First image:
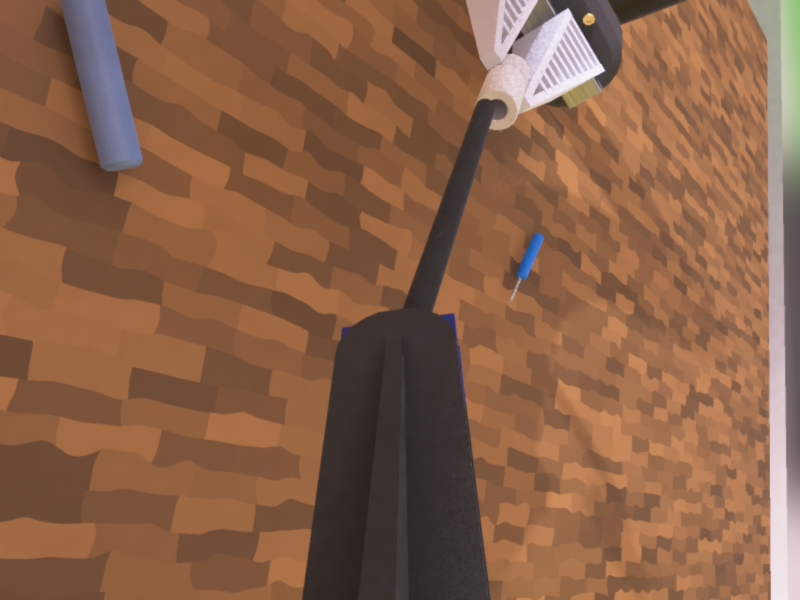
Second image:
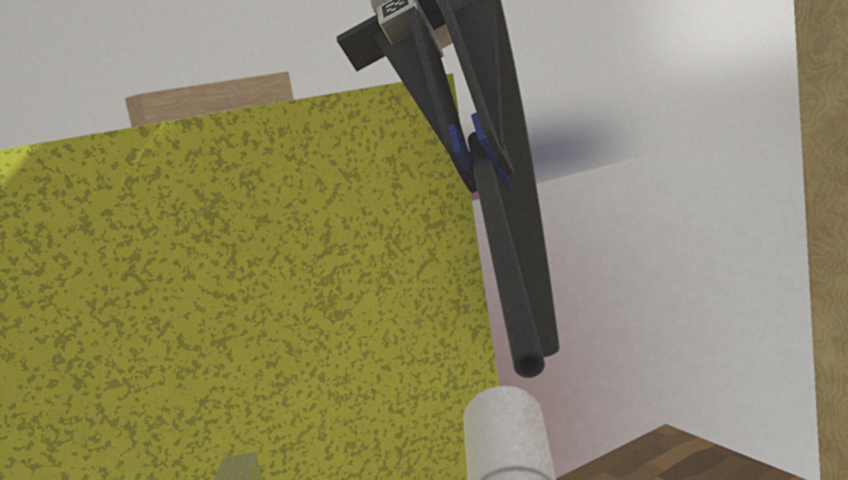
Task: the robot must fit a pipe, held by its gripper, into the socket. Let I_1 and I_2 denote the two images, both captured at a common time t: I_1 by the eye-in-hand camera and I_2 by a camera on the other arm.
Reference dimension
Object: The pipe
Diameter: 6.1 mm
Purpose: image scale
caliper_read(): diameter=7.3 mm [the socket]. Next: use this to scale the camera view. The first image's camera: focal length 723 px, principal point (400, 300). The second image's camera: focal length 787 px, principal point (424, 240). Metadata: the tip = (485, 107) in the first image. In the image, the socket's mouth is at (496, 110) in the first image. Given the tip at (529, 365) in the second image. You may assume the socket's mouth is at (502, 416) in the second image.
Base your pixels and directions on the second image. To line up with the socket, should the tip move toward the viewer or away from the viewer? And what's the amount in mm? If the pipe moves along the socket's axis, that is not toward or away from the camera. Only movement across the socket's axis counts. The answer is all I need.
1.2 mm away
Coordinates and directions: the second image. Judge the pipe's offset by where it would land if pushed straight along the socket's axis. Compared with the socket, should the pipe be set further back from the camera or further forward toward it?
Further back
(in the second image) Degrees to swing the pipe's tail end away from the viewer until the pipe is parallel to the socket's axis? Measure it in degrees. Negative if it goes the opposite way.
1
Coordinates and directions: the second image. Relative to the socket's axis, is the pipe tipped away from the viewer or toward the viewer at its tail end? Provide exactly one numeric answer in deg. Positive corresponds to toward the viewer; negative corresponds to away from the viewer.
1
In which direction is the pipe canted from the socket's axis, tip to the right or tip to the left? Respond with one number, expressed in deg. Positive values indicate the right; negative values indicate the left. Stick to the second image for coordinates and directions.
1
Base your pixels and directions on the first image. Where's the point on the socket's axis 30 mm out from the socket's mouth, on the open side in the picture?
(480, 154)
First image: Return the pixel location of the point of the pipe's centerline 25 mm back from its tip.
(472, 146)
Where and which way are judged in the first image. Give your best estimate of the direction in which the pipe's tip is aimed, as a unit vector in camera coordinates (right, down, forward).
[0.23, -0.63, 0.74]
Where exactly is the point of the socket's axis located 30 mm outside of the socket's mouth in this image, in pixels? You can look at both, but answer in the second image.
(490, 327)
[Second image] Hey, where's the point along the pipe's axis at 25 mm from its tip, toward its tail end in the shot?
(513, 299)
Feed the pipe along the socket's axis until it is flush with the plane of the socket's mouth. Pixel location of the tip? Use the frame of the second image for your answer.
(537, 406)
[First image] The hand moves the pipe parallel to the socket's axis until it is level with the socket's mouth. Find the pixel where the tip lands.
(491, 91)
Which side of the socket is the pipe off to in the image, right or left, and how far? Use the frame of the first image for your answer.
Left, 3.5 mm
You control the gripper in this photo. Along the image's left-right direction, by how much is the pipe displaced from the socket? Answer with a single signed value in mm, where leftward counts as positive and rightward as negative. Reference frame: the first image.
+3.5 mm
